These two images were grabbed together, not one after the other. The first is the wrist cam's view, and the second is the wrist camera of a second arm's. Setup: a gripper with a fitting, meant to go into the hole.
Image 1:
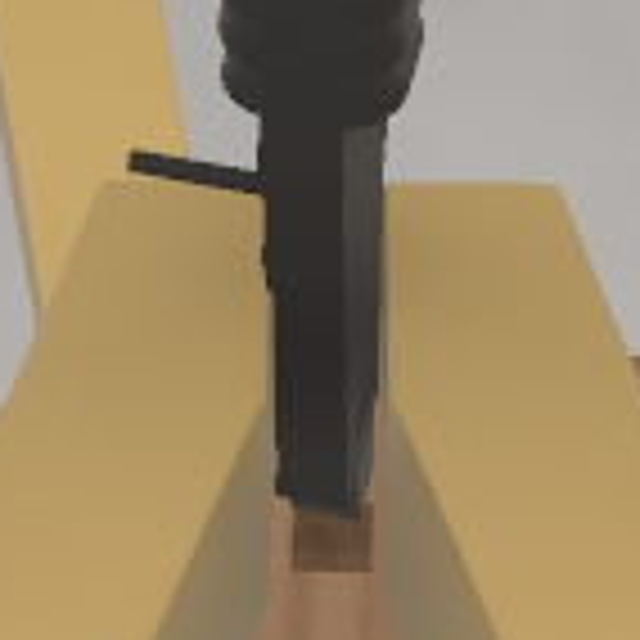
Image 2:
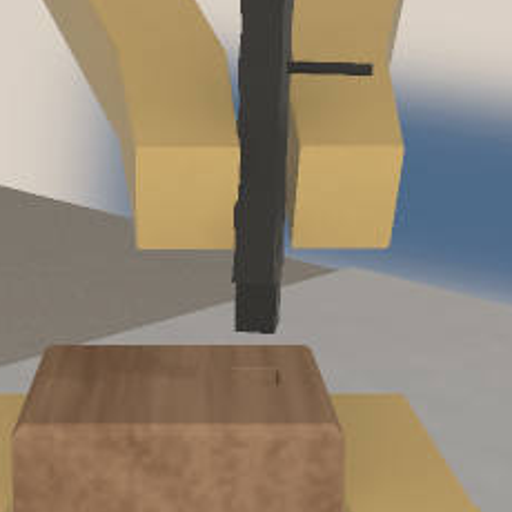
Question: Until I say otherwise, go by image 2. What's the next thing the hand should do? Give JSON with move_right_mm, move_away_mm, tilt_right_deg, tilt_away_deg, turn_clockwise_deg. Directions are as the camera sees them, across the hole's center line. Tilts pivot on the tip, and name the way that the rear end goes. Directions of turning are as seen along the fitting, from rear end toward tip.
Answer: {"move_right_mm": 0.0, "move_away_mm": 0.1, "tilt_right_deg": -1, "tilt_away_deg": 0, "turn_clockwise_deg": -11}

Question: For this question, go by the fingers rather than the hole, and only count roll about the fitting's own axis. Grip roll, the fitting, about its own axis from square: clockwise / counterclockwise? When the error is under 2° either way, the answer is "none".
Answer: clockwise
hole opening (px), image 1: (332, 534)
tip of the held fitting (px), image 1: (332, 485)
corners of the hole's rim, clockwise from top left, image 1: (295, 499), (371, 501), (370, 571), (291, 568)
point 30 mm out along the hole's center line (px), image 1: (335, 197)
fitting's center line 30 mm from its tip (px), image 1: (324, 126)
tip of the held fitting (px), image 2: (257, 327)
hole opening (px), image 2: (256, 375)
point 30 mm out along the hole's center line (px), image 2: (261, 66)
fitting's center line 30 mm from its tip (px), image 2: (268, 11)
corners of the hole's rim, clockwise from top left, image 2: (232, 368), (276, 368), (280, 383), (235, 383)
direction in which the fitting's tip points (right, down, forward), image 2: [-0.02, 0.98, 0.22]
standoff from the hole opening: 5.0 mm
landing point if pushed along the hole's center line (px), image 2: (256, 376)
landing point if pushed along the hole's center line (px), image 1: (332, 533)

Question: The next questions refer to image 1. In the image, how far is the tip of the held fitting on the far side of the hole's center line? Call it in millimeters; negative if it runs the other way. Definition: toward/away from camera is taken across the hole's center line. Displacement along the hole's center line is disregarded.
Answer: 0.1
